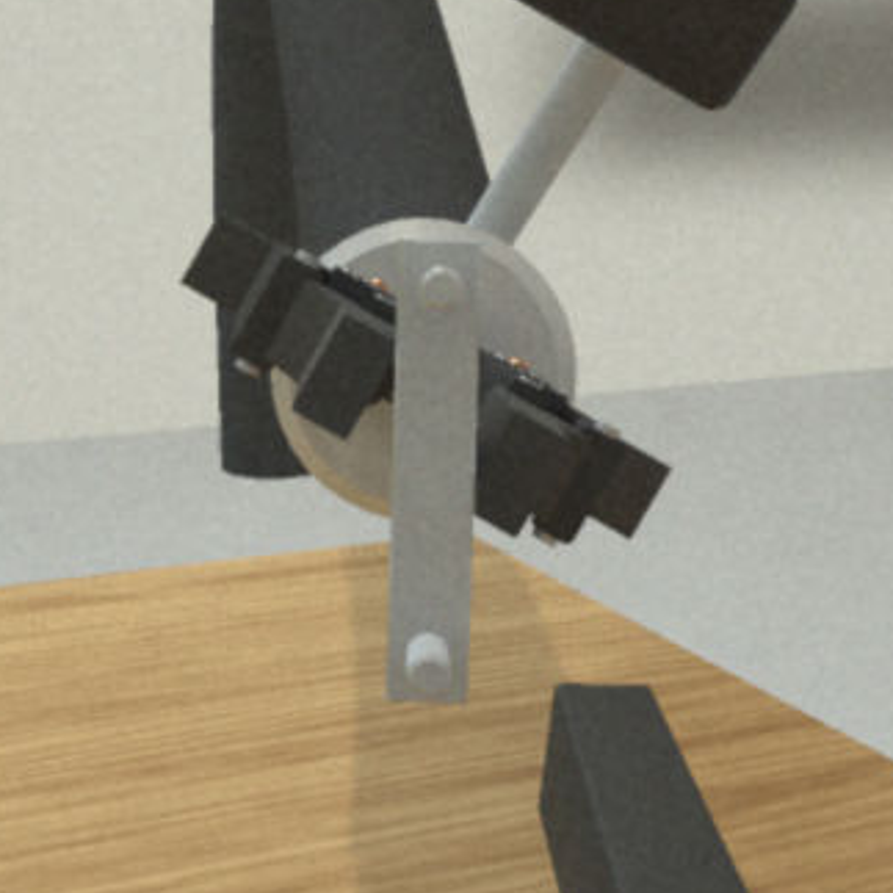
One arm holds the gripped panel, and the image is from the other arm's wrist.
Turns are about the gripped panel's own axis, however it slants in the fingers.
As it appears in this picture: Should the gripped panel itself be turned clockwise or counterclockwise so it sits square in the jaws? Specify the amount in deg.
28° clockwise
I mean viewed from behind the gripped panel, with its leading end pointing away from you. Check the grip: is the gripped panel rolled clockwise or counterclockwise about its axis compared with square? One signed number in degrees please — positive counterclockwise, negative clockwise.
-28
